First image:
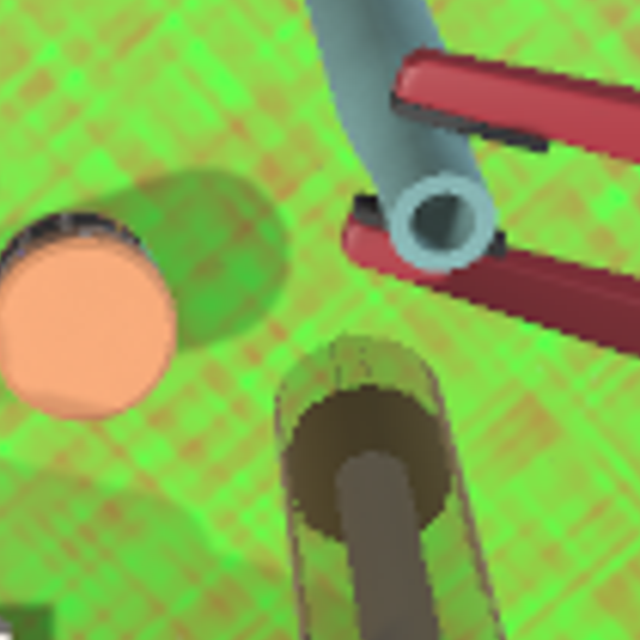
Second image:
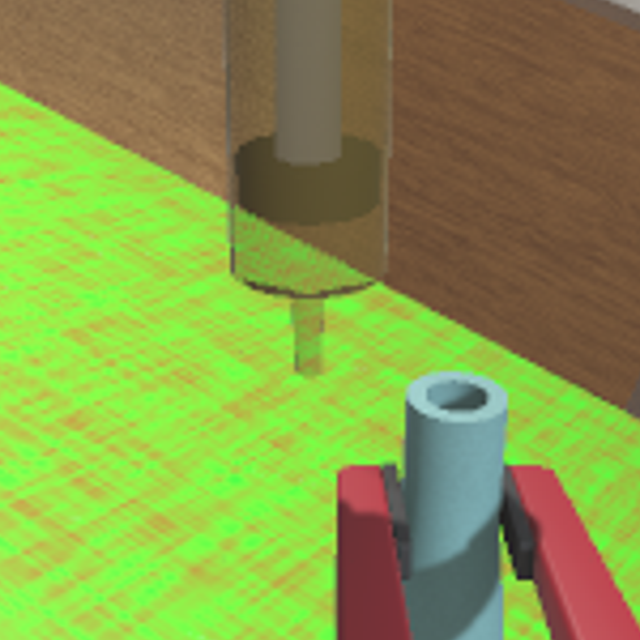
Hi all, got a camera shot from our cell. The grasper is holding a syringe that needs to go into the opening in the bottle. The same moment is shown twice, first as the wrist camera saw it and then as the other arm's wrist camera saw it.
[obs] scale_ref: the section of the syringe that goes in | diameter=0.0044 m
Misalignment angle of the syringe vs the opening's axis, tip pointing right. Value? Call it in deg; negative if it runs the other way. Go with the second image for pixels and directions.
1
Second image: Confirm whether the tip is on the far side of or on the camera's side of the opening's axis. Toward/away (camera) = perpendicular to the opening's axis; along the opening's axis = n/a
Far side
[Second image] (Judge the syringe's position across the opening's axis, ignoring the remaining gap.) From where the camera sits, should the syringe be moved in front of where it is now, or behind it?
in front
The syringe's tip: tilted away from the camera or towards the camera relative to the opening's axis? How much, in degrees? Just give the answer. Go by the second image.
1° towards
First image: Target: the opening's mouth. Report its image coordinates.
(442, 223)
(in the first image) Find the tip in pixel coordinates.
(346, 345)
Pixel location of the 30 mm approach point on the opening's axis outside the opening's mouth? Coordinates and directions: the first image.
(486, 345)
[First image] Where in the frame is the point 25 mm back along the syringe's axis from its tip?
(366, 454)
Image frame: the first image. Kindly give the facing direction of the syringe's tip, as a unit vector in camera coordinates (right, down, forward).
[-0.01, -0.50, 0.87]
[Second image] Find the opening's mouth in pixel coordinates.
(457, 396)
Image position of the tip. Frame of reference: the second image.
(308, 371)
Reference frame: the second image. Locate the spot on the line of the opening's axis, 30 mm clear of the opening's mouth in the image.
(471, 179)
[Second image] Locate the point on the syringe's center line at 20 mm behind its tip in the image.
(308, 232)
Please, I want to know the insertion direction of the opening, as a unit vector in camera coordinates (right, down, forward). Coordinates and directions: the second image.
[0.00, 0.91, 0.40]
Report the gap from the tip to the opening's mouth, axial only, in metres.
0.0002
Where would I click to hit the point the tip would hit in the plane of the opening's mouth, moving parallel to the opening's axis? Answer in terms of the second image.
(308, 372)
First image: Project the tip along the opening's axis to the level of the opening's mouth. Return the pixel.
(345, 344)
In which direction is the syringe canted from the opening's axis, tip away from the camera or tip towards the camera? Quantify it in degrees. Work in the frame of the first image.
0°
